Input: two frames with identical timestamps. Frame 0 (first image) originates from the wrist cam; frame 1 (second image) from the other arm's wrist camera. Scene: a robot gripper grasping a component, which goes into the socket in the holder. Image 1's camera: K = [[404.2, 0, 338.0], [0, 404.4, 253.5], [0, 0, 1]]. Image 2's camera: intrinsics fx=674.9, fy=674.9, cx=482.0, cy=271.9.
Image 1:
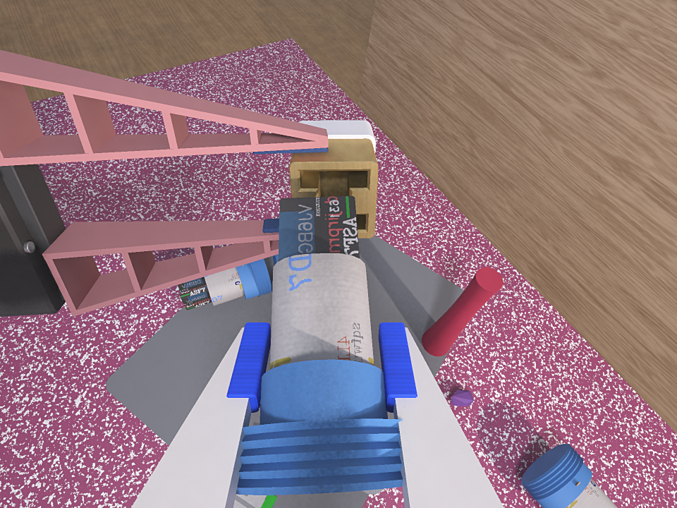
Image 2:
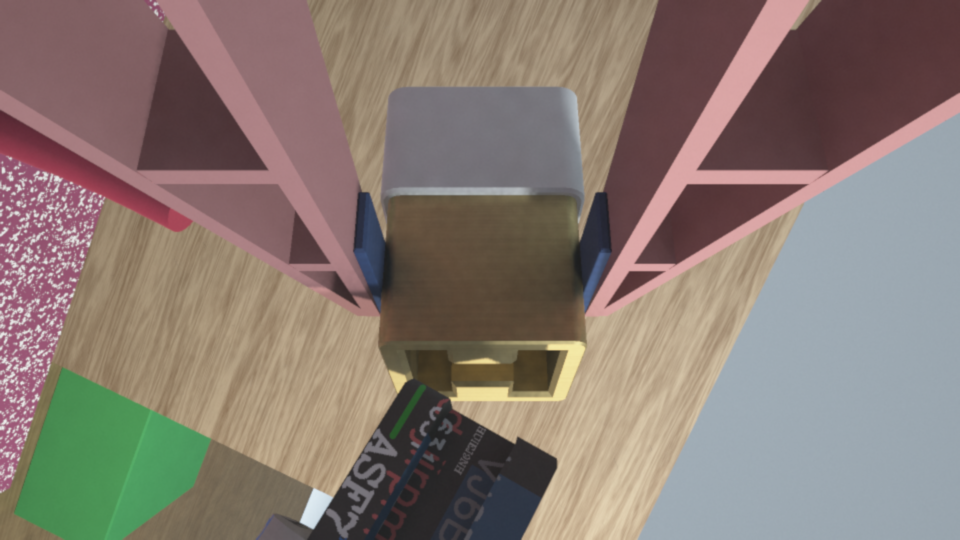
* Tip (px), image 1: (318, 216)
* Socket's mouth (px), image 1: (334, 202)
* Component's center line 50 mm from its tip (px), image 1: (322, 345)
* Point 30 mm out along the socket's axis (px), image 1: (334, 241)
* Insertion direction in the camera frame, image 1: [-0.01, -0.55, 0.83]
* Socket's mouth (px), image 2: (482, 376)
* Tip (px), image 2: (484, 433)
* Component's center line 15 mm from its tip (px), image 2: (439, 515)
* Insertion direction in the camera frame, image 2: [0.00, -0.90, 0.44]
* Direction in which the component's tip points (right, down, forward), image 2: [0.49, -0.79, 0.36]
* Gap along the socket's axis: 12.0 mm
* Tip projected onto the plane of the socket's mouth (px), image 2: (484, 366)
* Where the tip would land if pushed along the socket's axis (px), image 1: (319, 202)

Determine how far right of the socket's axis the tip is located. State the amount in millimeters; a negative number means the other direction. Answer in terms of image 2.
0.3

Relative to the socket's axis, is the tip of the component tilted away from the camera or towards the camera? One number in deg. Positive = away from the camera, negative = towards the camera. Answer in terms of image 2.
-2

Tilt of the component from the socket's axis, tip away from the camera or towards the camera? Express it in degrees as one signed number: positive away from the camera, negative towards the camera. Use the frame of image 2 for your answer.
-2

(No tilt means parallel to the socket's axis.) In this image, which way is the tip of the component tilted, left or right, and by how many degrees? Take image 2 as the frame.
Right, 29 degrees

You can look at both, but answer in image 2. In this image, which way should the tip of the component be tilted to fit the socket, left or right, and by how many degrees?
Left, 29 degrees

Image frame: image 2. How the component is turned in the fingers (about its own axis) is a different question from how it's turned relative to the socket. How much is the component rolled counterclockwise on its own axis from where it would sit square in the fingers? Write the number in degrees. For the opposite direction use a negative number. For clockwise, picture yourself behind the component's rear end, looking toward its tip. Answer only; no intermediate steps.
0

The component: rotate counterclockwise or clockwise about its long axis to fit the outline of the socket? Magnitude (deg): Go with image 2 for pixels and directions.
0 degrees

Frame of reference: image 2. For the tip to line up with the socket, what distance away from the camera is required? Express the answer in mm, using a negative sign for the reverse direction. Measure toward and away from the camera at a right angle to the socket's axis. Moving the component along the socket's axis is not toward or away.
5.9

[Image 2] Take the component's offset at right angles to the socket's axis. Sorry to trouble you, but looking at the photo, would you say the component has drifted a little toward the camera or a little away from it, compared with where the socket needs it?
toward

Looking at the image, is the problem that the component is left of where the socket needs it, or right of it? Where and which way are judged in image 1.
It's left of it.
